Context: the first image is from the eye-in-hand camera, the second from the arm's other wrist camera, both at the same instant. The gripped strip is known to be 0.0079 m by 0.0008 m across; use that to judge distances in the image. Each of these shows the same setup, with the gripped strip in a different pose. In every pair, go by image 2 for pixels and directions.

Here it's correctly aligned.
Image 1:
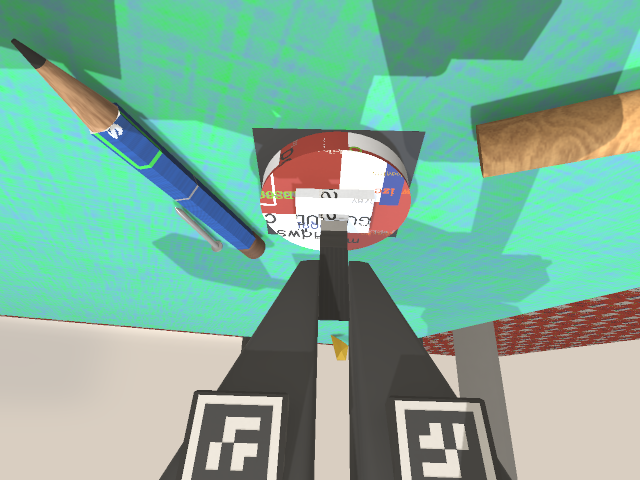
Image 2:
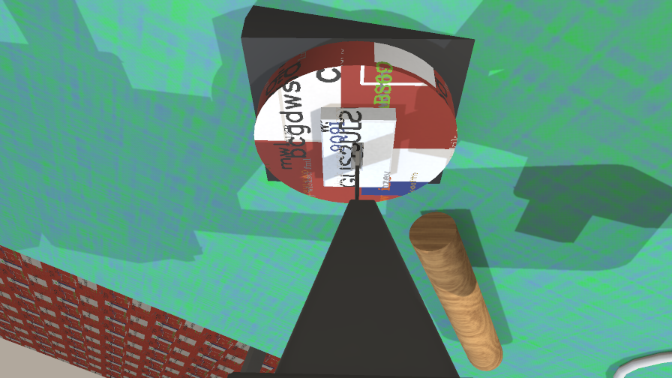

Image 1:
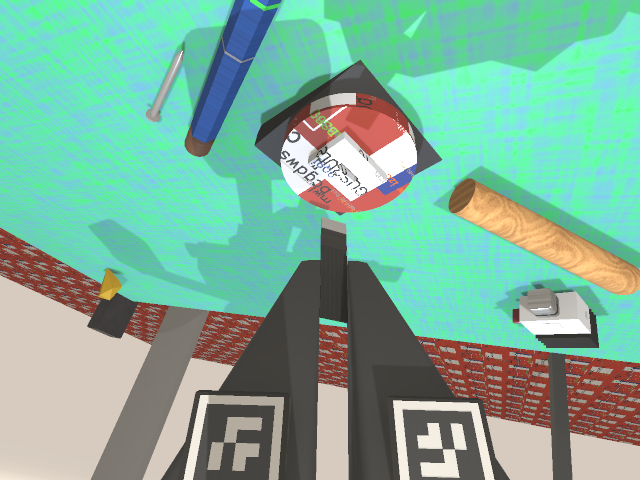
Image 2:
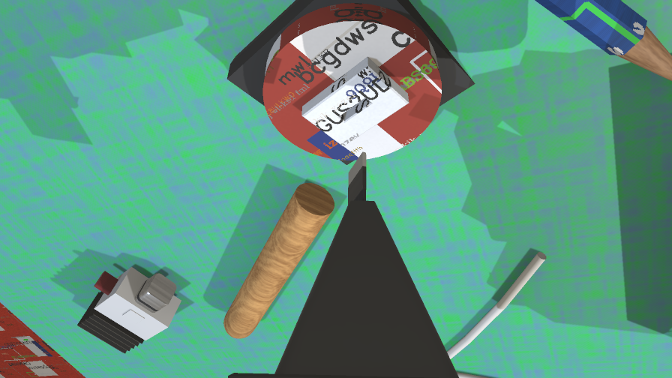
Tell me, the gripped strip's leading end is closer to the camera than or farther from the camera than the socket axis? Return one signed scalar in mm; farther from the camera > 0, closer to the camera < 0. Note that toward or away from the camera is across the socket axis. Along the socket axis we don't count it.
-3.9
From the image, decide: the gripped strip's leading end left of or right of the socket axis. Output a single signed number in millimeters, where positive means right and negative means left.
0.2
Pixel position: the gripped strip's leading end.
(357, 162)

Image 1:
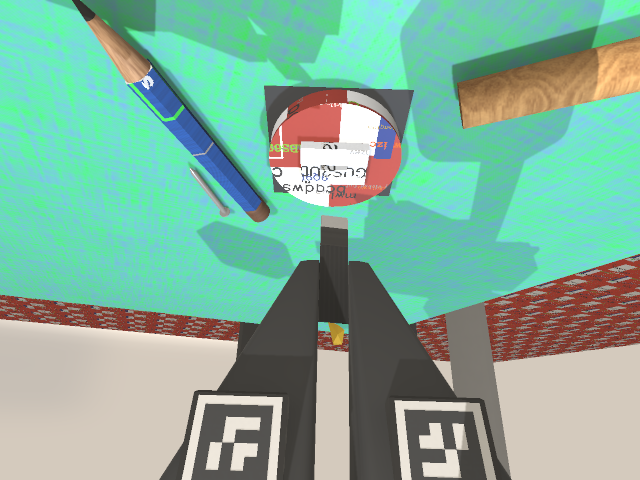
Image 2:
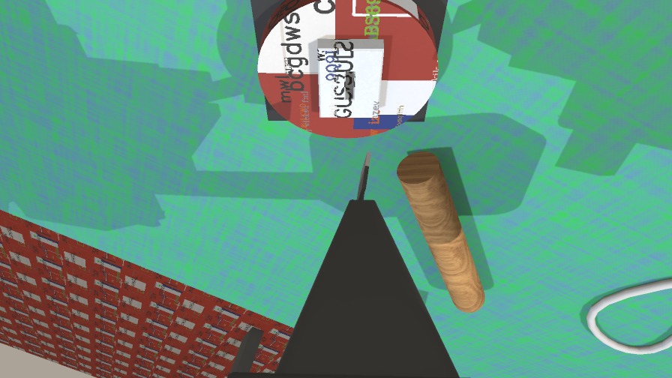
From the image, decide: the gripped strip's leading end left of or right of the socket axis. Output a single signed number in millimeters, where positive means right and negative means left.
3.5
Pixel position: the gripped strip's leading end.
(365, 163)

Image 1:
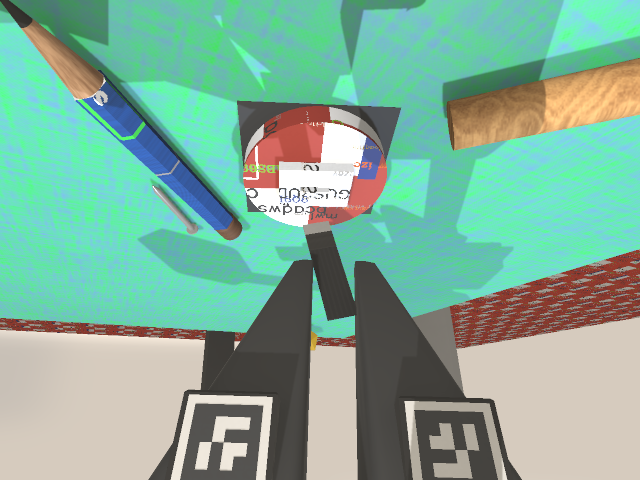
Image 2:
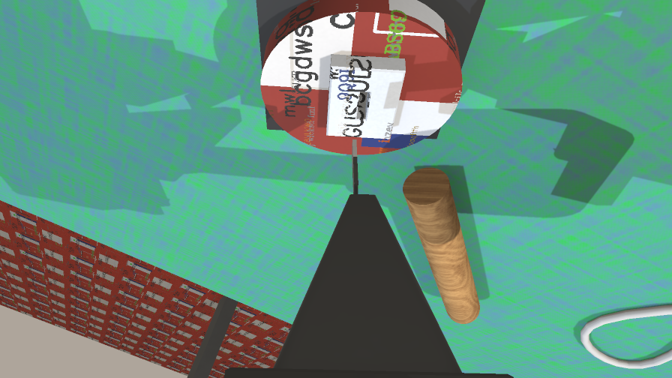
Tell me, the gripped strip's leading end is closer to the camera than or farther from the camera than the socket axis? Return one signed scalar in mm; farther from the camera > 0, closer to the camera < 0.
-0.3
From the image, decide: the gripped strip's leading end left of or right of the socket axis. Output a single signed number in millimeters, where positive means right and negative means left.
-1.9
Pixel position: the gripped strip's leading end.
(354, 148)

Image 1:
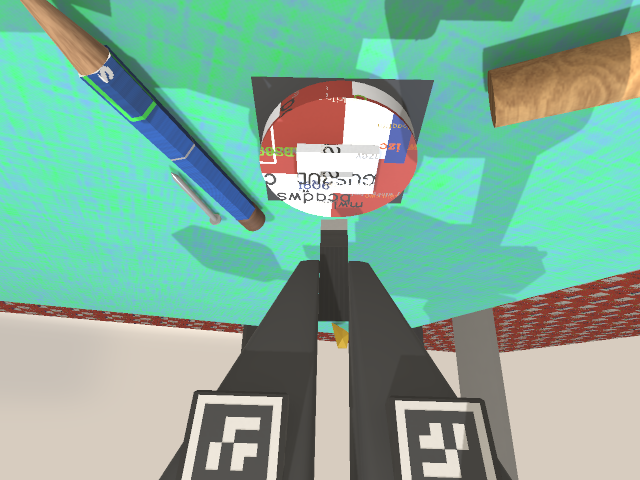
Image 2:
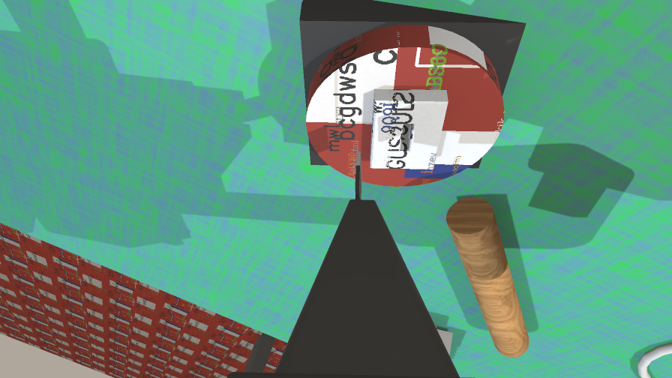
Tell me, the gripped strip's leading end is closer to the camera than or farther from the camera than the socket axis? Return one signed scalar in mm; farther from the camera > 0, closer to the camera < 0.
-1.1
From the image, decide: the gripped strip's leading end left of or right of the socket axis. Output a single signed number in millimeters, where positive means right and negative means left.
-10.8
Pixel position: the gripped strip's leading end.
(359, 163)

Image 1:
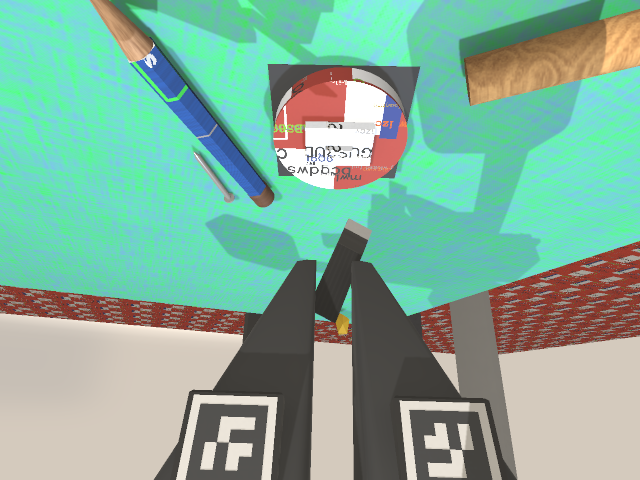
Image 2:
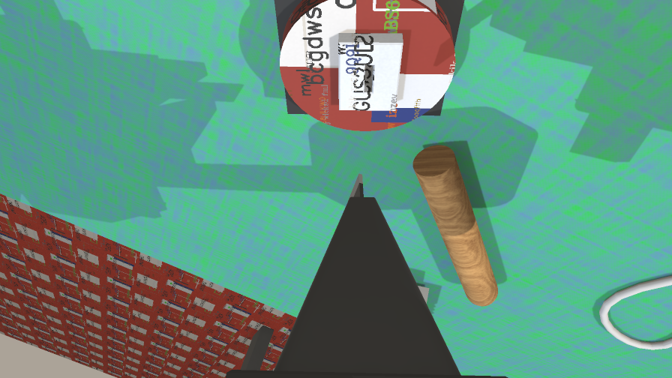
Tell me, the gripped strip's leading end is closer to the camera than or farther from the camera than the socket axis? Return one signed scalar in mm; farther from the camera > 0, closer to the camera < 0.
6.1
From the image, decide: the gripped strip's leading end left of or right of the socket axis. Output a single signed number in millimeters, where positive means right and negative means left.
-3.5
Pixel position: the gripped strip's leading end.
(355, 187)
